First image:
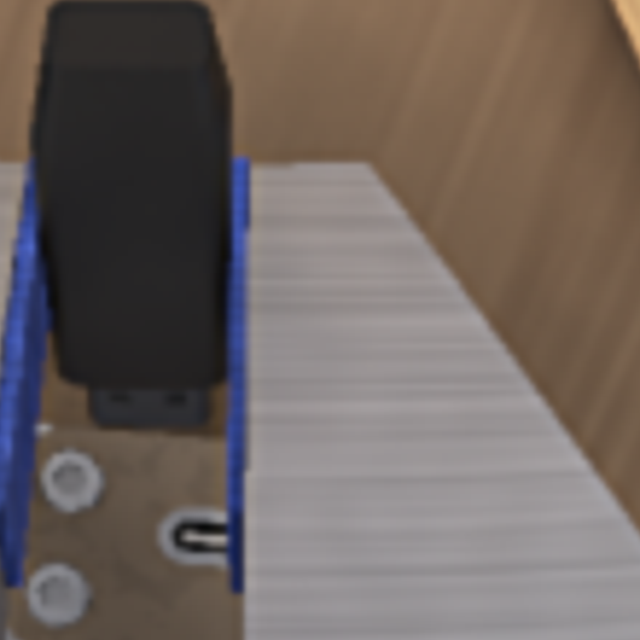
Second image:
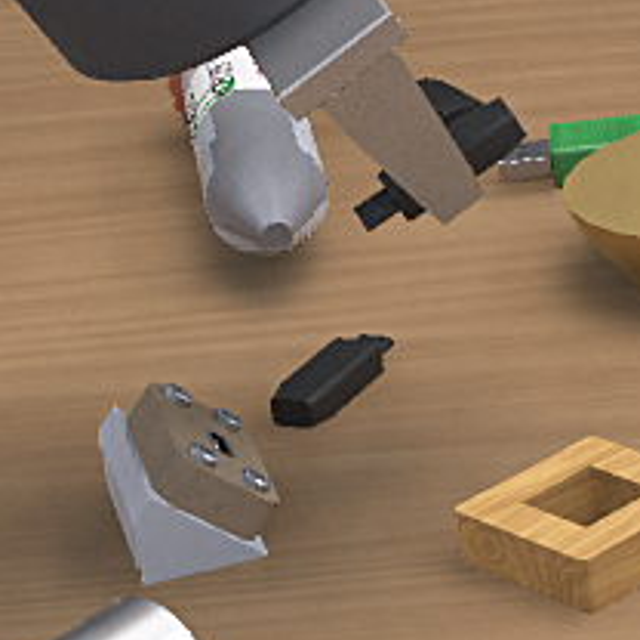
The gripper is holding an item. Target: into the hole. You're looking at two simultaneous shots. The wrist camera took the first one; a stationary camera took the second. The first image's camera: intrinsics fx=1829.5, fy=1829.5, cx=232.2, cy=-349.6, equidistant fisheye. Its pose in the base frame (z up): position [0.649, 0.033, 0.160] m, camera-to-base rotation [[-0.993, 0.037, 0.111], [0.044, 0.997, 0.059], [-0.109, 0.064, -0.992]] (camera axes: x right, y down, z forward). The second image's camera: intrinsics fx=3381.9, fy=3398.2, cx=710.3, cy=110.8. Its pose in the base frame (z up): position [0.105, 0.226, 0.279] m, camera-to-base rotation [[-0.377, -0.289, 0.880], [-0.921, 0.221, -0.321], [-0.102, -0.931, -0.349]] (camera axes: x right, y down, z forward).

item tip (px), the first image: [150, 414]
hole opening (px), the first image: [219, 538]
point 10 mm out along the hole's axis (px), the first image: [211, 520]
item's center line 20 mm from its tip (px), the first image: [137, 208]
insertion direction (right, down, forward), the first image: [0.06, 0.60, 0.80]
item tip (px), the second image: [360, 220]
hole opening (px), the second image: [219, 443]
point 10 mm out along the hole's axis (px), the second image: [248, 398]
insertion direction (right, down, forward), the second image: [-0.54, 0.84, 0.10]
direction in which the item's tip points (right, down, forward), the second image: [-0.82, 0.56, -0.08]
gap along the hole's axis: 48.8 mm
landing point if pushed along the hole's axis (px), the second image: [220, 442]
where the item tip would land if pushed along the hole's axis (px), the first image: [207, 532]
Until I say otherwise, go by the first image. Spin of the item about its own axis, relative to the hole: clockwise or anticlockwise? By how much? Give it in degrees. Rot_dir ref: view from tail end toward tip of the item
5° anticlockwise
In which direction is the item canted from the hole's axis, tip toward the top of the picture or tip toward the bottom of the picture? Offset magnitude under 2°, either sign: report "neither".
down
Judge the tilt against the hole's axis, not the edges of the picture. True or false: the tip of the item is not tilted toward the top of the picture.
True
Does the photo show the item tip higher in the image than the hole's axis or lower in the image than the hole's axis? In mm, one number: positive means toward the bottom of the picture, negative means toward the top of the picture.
-0.6
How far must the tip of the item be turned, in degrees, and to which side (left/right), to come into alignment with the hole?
3 degrees, right
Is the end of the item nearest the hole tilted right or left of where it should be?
left
